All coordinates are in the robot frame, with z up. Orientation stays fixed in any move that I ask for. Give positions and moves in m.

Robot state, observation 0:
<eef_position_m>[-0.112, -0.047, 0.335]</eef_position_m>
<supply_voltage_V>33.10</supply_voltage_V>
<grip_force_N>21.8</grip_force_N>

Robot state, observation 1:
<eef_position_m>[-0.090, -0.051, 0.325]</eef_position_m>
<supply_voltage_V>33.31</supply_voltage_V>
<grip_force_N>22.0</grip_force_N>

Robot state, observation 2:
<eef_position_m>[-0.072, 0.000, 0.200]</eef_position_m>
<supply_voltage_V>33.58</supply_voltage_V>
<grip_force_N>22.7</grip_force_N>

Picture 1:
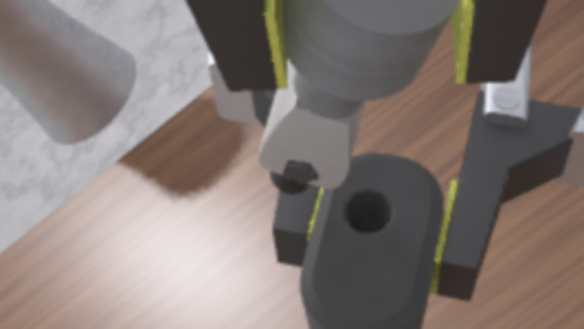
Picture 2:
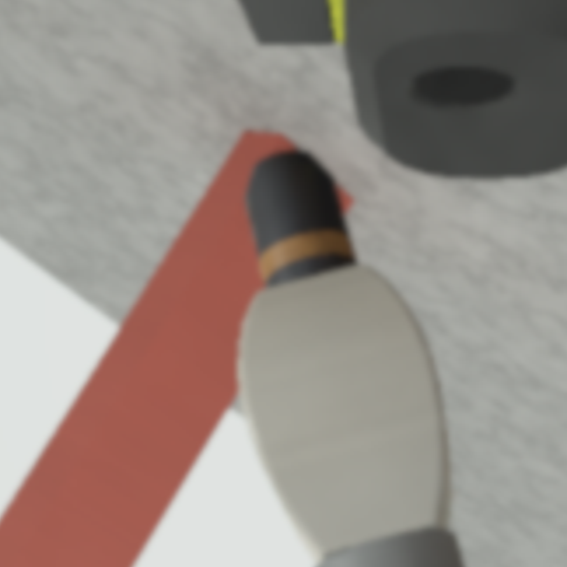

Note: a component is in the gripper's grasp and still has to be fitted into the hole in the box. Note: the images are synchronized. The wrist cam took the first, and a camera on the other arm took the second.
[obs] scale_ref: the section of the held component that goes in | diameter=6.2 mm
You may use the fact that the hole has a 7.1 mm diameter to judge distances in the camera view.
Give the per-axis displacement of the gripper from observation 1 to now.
[0.018, 0.051, -0.125]
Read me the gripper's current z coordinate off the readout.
0.200 m
